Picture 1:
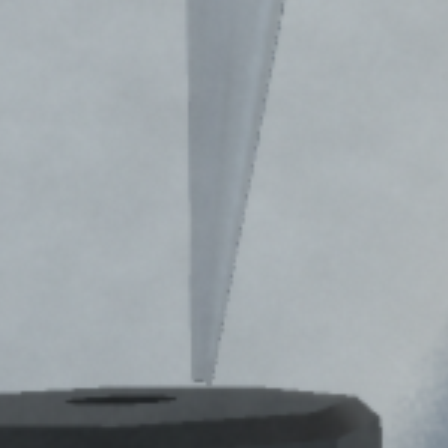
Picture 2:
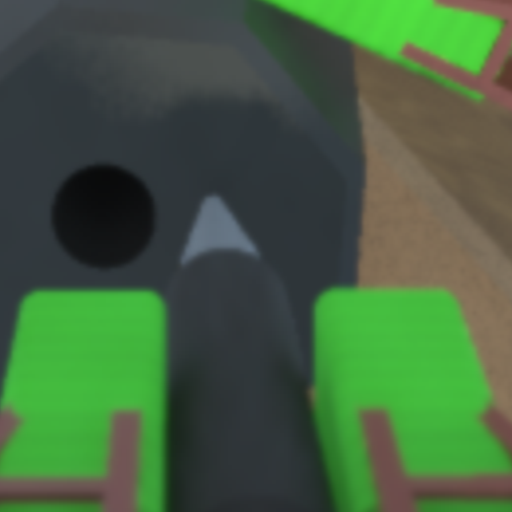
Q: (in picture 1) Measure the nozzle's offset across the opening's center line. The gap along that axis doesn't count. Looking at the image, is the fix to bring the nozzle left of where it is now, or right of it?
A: The fix is to bring it left.
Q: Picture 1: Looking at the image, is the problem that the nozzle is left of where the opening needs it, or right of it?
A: It's right of it.
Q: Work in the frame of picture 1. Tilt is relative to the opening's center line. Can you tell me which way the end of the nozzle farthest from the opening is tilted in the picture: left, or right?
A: Right
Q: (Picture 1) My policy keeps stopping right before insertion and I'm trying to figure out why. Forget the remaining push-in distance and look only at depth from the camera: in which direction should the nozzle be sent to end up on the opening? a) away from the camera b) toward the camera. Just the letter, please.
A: a
